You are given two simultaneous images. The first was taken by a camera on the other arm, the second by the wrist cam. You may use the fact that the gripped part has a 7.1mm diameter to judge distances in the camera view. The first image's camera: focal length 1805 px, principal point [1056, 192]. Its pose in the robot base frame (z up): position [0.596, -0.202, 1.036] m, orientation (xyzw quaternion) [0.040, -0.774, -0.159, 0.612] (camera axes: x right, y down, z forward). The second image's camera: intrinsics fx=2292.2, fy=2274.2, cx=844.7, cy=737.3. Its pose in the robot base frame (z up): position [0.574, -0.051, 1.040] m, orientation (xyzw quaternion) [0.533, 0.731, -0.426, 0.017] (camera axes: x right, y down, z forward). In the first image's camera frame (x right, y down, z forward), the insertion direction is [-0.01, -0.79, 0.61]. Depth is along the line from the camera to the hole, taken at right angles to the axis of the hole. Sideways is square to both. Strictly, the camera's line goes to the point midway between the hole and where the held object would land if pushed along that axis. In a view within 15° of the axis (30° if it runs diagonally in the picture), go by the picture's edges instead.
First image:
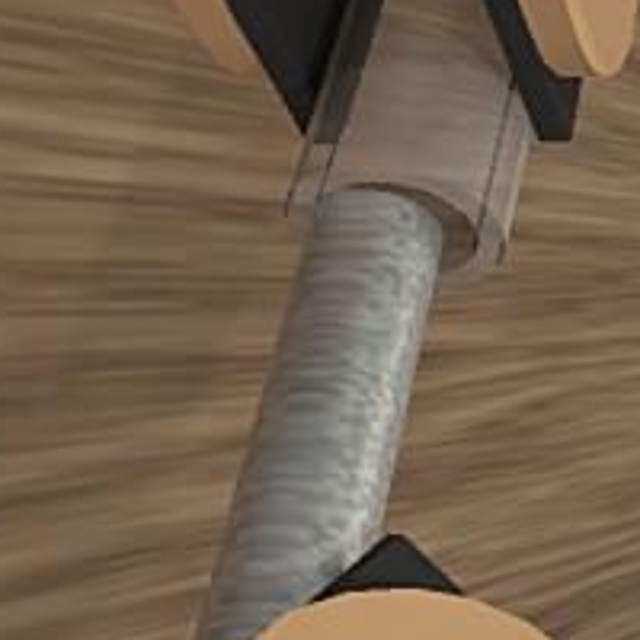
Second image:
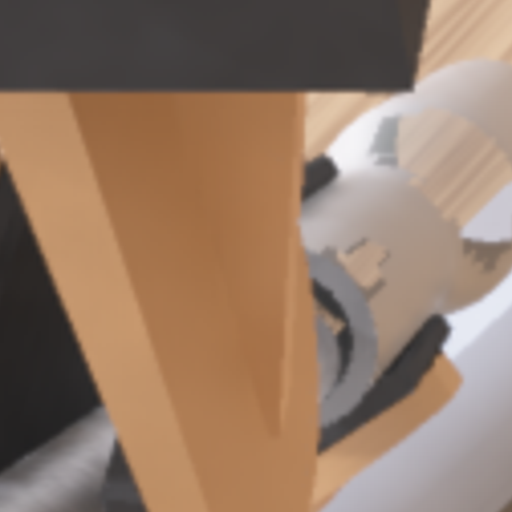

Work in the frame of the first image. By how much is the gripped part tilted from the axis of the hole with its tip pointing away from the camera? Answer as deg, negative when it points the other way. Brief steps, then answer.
Tip at [377, 229]
20 mm back along its center line: [297, 553]
If it were straight, that would be at [287, 554]
The difference has a component of 2.3 px toward the camera
At about 8.76 px/mm, that's 2.3 / 8.76 = 0.3 mm
Its rear end leans asin(0.3 / 20) = 1° that way, so its tip points away from the camera
Answer: 1
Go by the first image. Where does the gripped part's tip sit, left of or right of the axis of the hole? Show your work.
Tip at [377, 229], hole at [396, 230]
Gap along the axis ≈ 0.2 mm
Pushed straight in, it lands at [378, 225]
Its miss has a component of 18.2 px left
Scale that way ≈ 18.85 px/mm
Offset = 18.2 / 18.85 = 1.0 mm
Answer: left
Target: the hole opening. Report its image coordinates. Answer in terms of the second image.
[281, 339]
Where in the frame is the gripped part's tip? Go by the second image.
[282, 355]
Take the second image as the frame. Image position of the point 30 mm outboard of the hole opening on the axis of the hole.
[146, 462]
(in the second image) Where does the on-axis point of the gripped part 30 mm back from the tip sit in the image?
[137, 471]
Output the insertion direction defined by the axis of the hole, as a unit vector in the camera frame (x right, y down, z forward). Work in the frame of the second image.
[0.00, -0.37, 0.93]
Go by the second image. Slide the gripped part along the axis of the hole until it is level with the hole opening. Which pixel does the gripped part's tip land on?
[283, 354]
